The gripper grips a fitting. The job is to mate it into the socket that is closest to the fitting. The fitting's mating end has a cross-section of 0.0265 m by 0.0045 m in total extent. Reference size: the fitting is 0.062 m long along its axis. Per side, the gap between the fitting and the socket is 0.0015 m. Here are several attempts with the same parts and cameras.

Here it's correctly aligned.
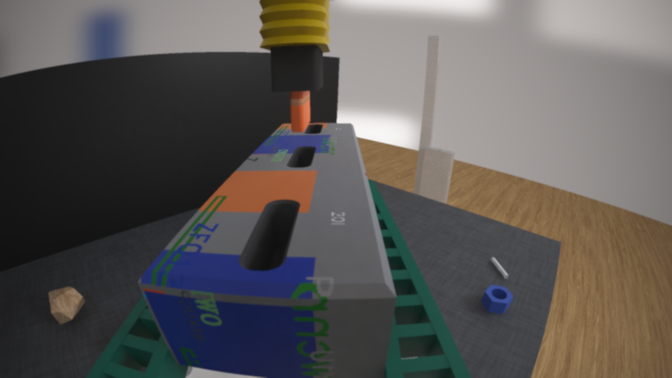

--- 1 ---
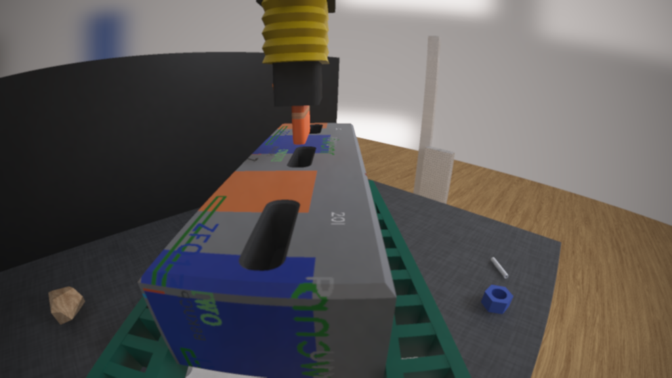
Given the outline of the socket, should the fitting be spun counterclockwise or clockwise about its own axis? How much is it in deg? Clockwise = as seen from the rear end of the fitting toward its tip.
Clockwise, 1°
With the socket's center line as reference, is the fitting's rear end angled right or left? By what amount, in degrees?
0°

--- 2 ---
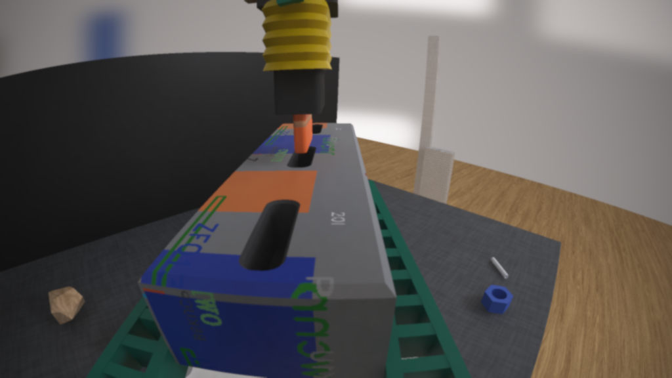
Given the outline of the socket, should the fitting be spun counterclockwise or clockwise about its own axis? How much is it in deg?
0°
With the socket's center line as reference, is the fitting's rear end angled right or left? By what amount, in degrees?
0°

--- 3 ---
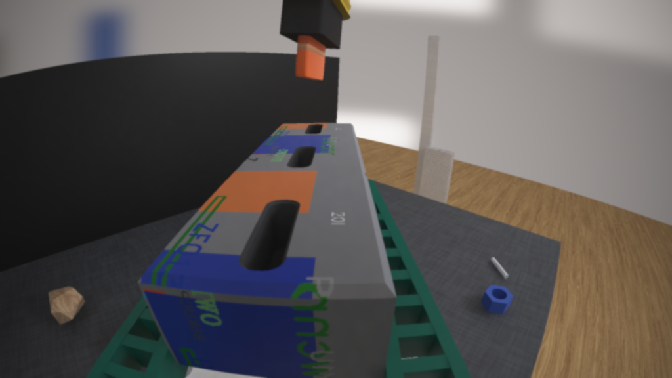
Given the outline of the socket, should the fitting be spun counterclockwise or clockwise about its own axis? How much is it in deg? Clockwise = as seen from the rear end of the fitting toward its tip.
Counterclockwise, 11°
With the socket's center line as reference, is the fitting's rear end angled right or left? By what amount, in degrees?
Right, 5°

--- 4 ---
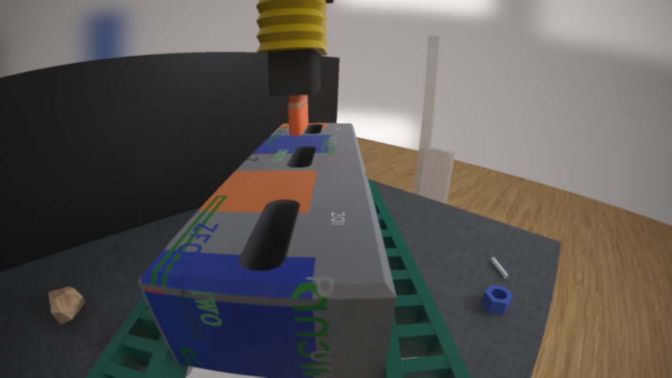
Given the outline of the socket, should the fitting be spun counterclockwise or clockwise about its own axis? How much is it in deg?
0°
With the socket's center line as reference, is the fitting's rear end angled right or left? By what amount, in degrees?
0°

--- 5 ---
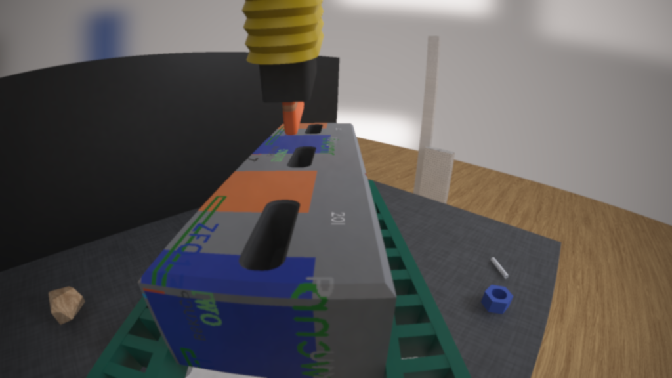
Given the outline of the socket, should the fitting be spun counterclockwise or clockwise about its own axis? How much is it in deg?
0°
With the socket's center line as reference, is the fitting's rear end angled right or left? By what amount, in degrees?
Left, 2°
